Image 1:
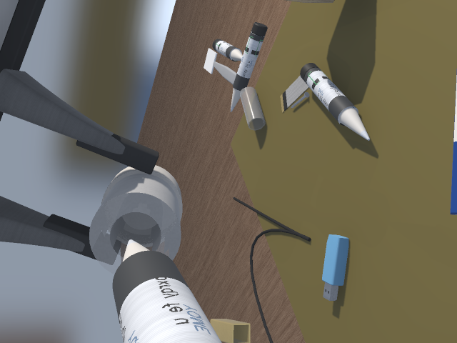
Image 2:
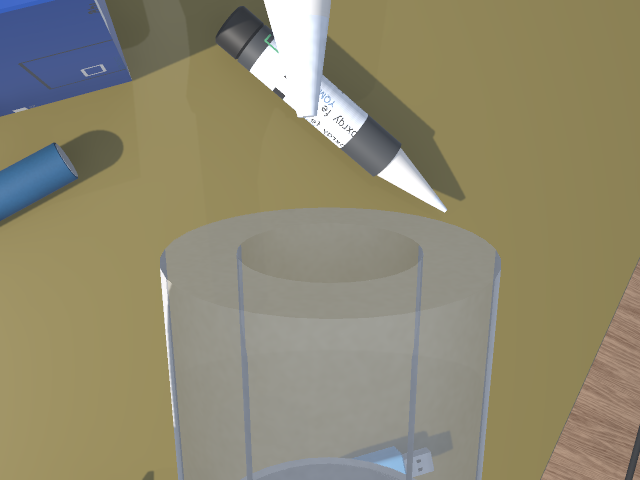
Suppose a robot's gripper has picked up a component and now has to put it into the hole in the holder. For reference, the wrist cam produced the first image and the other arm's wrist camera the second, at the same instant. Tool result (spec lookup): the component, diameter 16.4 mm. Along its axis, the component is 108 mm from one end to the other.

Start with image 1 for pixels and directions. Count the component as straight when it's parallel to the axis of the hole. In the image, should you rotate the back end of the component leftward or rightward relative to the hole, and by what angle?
Leftward, 11°
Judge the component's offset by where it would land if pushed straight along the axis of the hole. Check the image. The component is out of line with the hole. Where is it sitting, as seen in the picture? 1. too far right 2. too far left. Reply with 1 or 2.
2
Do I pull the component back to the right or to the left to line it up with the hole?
right
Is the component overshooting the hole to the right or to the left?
left
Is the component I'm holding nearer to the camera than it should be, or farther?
It's nearer than it should be.
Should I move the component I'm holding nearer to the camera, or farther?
I should move it farther.
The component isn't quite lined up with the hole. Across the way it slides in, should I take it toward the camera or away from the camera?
away
